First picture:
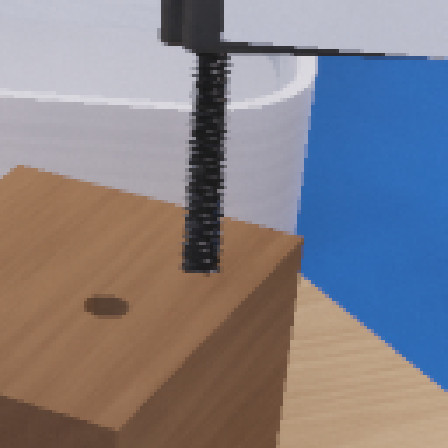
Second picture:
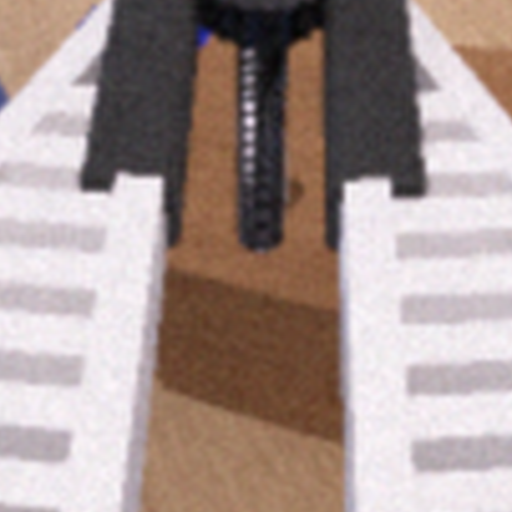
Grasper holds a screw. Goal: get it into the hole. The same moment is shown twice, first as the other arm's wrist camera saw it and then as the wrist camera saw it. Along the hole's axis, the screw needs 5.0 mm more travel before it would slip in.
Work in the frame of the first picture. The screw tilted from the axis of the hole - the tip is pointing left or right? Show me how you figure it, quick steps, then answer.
Tip at x=200, y=271
20 mm back along its center line: x=210, y=100
If it were straight, that would be at x=217, y=114
The difference has a component of 7.4 px left
At about 8.88 px/mm, that's 7.4 / 8.88 = 0.8 mm
Its top leans asin(0.8 / 20) = 2° that way, so its tip points right
Answer: Right

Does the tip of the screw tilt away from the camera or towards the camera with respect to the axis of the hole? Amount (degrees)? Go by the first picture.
Towards, 20°

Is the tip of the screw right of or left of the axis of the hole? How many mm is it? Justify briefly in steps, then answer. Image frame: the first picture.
Tip at x=200, y=271, hole at x=106, y=306
Gap along the axis ≈ 5.0 mm
Pushed straight in, it lands at x=196, y=308
Its miss has a component of 89.8 px right
Scale that way ≈ 8.56 px/mm
Offset = 89.8 / 8.56 = 10.5 mm
Answer: Right, 10.5 mm
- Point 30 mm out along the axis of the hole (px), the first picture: x=126, y=71
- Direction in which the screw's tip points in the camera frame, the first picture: [-0.02, 0.99, 0.17]
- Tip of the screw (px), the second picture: x=260, y=237
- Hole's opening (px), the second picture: x=279, y=196
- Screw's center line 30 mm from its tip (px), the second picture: x=262, y=31
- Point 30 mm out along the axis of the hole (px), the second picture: x=181, y=9
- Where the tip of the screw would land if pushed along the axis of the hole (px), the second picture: x=276, y=265
